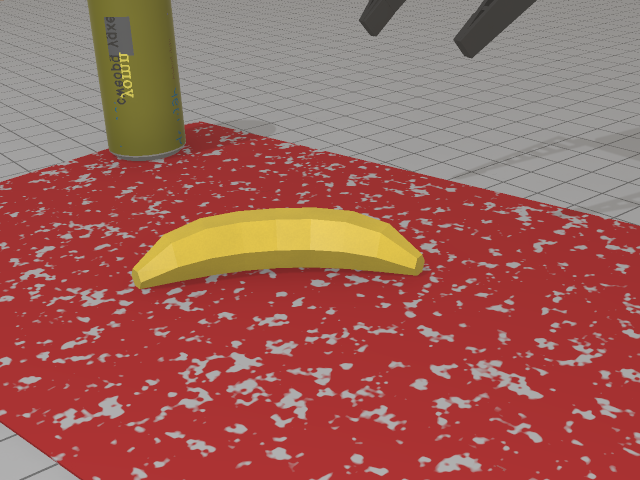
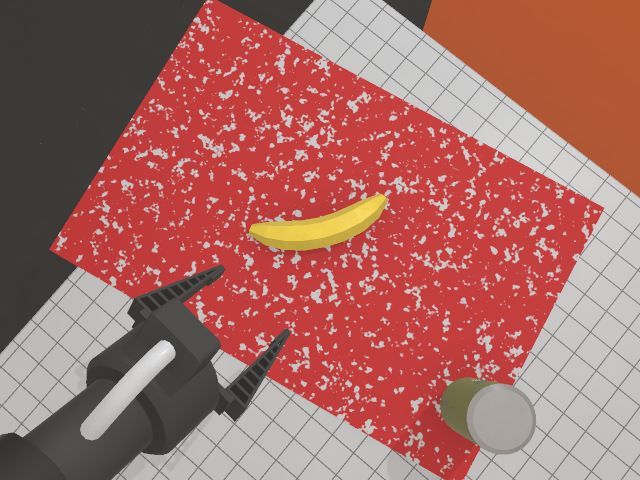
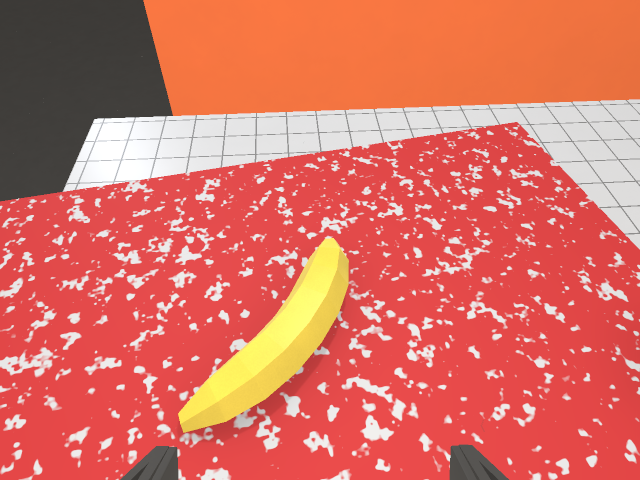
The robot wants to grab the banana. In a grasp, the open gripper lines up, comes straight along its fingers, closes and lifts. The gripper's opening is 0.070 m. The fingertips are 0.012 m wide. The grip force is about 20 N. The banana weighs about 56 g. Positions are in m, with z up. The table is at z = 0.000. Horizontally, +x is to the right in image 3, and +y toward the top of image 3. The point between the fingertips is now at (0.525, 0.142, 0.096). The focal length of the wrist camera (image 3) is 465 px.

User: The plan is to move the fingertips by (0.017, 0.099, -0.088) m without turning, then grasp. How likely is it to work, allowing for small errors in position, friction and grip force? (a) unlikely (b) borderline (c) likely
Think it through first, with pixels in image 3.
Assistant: Open fingertips: (281, 322) and (410, 322)
Their height above the table: 0.008 m
Way in: a finger hits the banana at (272, 358).
Answer: a

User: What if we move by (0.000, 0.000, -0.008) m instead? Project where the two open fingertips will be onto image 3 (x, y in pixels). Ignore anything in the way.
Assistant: (184, 476) and (443, 475)
